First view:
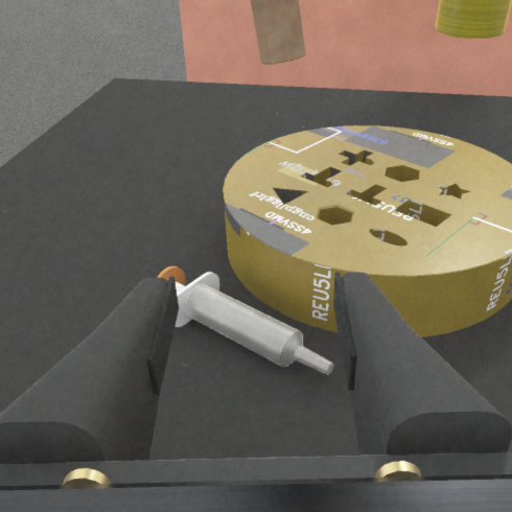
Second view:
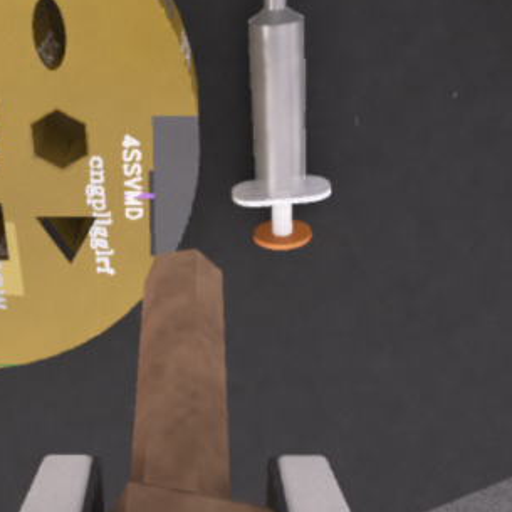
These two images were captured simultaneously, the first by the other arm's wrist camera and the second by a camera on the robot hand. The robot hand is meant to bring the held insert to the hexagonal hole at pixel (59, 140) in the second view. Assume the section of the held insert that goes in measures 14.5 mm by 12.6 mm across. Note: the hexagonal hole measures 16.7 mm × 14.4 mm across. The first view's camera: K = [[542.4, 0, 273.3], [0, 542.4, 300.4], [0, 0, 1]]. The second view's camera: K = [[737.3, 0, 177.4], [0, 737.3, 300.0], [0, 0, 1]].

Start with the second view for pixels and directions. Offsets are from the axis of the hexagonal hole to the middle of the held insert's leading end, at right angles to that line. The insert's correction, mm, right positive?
-32.5 mm
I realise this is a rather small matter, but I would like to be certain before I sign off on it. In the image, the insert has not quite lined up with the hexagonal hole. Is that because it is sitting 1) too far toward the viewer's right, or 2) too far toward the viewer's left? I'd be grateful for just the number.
1
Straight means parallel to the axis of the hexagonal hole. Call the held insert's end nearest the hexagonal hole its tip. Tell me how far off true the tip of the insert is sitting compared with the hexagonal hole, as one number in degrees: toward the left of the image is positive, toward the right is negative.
3°
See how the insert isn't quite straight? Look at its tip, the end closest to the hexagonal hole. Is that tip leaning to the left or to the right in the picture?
Left
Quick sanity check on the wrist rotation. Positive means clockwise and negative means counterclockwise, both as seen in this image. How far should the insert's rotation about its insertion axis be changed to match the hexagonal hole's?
-20°
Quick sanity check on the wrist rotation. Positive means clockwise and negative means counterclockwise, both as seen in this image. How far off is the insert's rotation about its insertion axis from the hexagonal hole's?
20°
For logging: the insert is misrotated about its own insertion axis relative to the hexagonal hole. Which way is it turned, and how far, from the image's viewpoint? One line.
clockwise 20 degrees
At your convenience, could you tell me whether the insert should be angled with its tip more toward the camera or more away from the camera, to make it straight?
Away
